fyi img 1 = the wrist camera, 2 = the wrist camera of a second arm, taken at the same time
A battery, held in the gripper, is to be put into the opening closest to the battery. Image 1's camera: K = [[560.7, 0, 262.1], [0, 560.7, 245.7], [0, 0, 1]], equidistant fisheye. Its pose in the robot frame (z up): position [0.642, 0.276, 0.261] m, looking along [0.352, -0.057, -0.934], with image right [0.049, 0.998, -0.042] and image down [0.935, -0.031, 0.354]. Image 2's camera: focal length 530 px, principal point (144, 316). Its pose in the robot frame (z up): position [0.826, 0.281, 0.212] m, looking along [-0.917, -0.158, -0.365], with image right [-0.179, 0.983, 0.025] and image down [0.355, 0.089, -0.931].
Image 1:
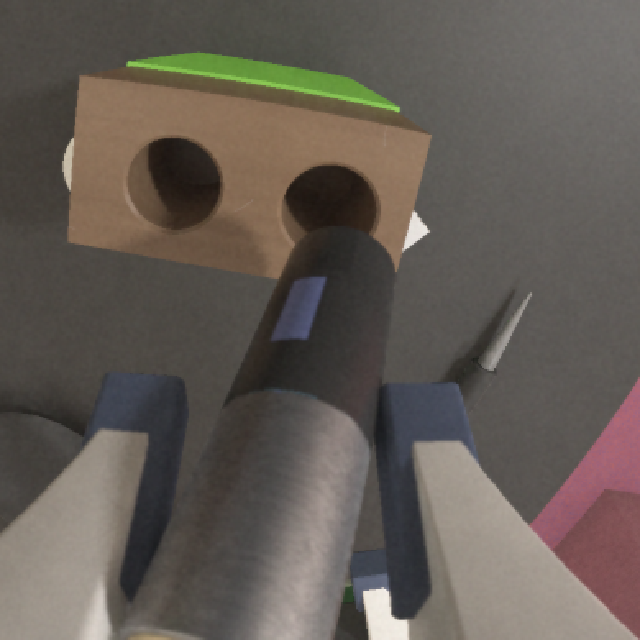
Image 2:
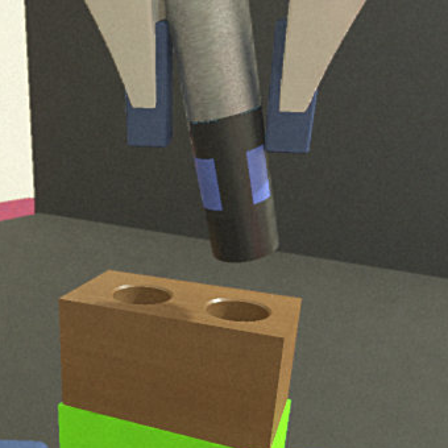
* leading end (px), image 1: (341, 273)
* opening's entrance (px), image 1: (329, 212)
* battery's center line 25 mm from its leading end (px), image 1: (312, 377)
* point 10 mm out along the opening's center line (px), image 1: (333, 229)
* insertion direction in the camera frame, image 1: [0.04, -0.35, 0.93]
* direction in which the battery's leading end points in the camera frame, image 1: [0.26, -0.50, 0.83]
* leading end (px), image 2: (245, 249)
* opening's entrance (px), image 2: (237, 309)
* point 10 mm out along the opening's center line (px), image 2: (240, 277)
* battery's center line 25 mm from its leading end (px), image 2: (231, 160)
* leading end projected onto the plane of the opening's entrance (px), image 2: (239, 314)
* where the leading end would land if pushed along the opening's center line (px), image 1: (332, 234)
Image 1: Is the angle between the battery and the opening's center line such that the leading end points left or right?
right
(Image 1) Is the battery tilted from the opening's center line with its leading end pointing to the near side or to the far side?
near side
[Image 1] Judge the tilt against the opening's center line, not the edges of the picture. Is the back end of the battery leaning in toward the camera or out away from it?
away
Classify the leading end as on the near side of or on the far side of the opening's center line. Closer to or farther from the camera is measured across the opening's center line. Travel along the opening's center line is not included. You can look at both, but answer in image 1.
far side
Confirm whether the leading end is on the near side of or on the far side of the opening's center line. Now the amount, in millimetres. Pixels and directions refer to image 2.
4.5 mm to the near side
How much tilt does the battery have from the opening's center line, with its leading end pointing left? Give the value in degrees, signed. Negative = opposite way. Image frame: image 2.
-13.3
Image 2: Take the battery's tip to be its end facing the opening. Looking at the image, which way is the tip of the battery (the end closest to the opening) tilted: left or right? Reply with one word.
right
